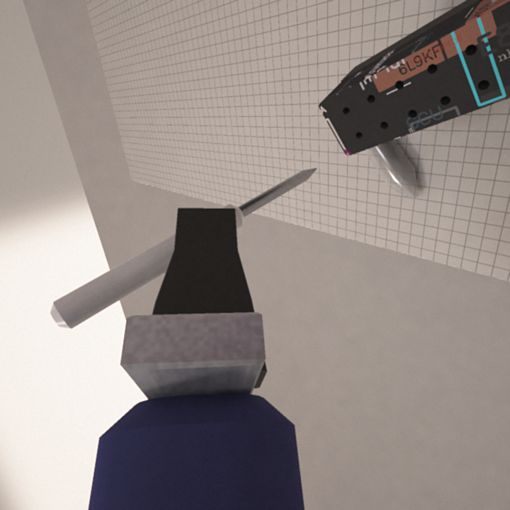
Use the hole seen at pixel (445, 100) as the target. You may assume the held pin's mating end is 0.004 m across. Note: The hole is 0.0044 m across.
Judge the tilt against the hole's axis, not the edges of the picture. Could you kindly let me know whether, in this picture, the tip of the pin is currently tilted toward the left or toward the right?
The tip is tilted toward the right.

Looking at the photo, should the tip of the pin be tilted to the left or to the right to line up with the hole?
To the left.

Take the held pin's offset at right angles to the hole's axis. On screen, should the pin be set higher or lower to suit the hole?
lower

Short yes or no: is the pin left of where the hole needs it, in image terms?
Yes

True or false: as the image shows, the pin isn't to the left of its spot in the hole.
False
